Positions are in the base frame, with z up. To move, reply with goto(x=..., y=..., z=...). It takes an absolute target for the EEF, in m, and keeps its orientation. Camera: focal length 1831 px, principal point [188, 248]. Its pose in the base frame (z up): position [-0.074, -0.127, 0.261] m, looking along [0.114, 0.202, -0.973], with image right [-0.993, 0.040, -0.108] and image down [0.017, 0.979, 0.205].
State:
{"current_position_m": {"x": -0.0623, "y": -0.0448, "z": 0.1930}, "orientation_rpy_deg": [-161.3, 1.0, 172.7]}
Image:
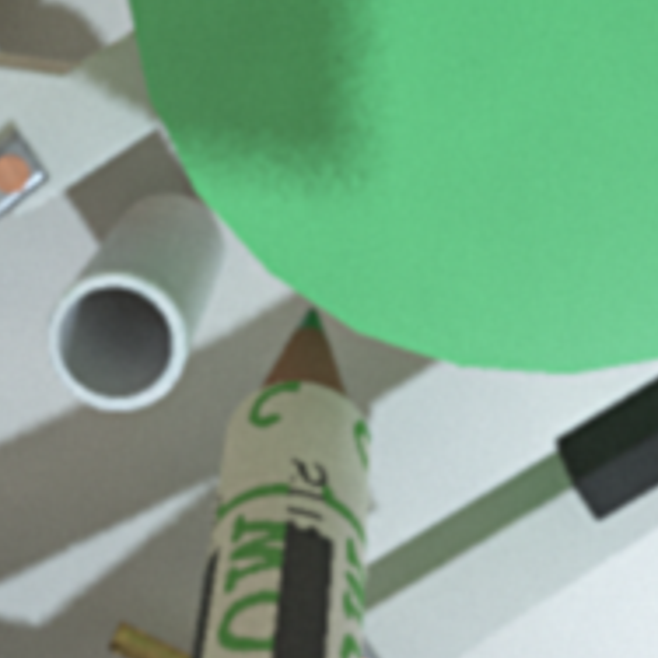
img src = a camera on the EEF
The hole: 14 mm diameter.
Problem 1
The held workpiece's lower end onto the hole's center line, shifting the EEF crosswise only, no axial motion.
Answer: goto(x=-0.0375, y=-0.0345, z=0.1930)

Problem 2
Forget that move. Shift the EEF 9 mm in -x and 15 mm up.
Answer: goto(x=-0.0713, y=-0.0448, z=0.2080)
